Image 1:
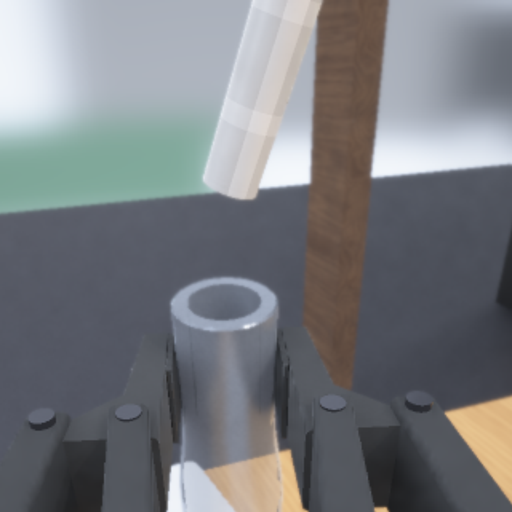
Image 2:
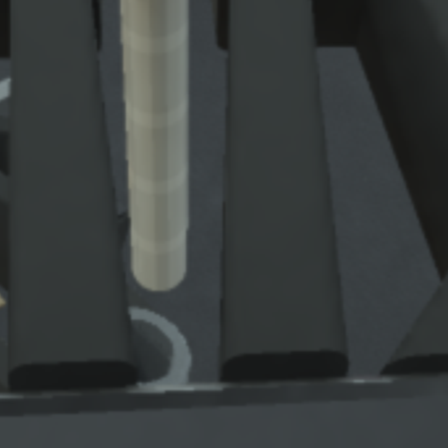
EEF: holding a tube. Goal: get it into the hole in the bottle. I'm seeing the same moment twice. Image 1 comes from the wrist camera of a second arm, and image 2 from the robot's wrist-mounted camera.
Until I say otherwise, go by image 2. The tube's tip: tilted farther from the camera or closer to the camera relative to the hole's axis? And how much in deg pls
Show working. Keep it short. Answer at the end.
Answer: If it were straight, the tube would be seen about 49° from end-on
It's seen about 33° from end-on
Its back end leans 49 - 33 = 16° closer to the camera, so its tip points farther from the camera
=> 16 degrees farther
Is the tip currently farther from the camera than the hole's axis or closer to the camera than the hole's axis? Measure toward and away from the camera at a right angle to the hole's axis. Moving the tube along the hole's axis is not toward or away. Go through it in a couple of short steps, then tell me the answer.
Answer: Image 2: tip at [159, 265], hole at [137, 349]
Image 1: tip at [229, 187], hole at [224, 301]
Let g be the gap along the axis, d the offset away from image 2's camera, and s the offset to the right in image 2
s ≈ 0.4 mm
In image 2 it looks 15.1 mm out along the axis: 0.7 g + 0.71 d = 15.1
In image 1 it looks 21.5 mm out along the axis: 0.87 g - 0.23 d + 0.43 s = 21.5
Solving: g = 23.9 mm, d = -2.3 mm
=> Closer
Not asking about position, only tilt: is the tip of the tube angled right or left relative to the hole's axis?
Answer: Right
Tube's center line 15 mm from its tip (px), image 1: [254, 105]
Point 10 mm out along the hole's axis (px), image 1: [222, 257]
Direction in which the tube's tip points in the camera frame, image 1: [-0.29, 0.77, 0.57]
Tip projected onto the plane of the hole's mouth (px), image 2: [137, 359]
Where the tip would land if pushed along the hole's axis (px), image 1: [232, 297]
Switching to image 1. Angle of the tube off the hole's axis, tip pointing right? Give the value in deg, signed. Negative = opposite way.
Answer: -19
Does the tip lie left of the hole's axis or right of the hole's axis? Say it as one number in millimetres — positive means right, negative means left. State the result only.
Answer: 1.9
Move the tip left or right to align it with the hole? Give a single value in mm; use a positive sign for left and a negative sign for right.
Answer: 1.9
